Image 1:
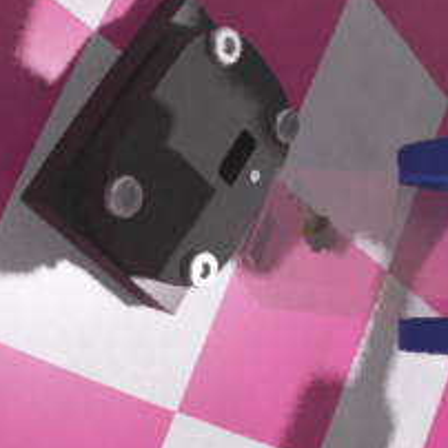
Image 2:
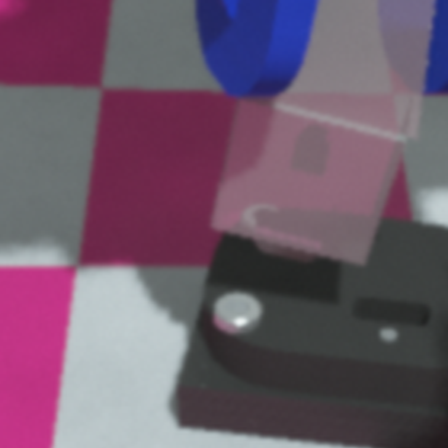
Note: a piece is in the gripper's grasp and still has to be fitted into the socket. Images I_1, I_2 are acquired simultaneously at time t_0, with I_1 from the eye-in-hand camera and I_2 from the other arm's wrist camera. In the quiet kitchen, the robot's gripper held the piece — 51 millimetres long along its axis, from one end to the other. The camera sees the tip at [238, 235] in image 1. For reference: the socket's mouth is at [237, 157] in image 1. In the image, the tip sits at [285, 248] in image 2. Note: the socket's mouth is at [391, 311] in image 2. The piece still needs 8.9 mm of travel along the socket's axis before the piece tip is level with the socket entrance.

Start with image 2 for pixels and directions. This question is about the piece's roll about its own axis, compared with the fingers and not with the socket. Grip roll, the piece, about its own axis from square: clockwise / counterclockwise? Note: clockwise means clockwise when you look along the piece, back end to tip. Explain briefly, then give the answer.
Across its tip, its midline runs from [259, 242] to [311, 255]
Square in the fingers, that would run from [260, 252] to [310, 245]
So it's rolled about 29° clockwise
Answer: clockwise

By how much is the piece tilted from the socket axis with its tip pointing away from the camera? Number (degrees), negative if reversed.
10

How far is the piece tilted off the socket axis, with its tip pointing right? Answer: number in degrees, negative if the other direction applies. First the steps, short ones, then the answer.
Tip at [285, 248]
30 mm back along its center line: [335, 65]
If it were straight, that would be at [292, 32]
The difference has a component of 46.1 px right
At about 9.04 px/mm, that's 46.1 / 9.04 = 5.1 mm
Its back end leans asin(5.1 / 30) = 10° that way, so its tip points left
Answer: -10

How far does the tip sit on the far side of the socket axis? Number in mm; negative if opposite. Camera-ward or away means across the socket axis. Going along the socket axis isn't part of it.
0.0

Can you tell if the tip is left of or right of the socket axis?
left

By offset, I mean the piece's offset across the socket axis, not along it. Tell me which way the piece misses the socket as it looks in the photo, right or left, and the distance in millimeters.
Left, 14.1 millimeters
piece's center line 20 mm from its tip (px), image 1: [357, 244]
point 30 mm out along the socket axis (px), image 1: [385, 170]
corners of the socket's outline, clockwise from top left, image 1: [244, 125], [258, 143], [230, 189], [215, 172]
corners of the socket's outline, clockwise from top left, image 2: [355, 295], [431, 304], [428, 327], [351, 318]
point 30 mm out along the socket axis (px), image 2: [411, 111]
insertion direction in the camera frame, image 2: [-0.07, 0.74, 0.67]
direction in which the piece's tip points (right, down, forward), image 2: [-0.24, 0.60, 0.77]
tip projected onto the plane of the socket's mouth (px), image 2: [283, 303]
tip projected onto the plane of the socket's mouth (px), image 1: [200, 228]

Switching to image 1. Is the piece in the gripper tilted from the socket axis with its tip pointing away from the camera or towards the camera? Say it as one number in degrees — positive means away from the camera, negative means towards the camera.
-13

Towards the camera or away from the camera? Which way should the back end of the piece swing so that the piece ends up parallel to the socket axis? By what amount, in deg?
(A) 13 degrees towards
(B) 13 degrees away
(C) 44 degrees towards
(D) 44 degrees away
A

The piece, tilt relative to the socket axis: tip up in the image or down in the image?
down

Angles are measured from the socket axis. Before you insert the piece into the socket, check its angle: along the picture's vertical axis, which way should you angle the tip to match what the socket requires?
Up
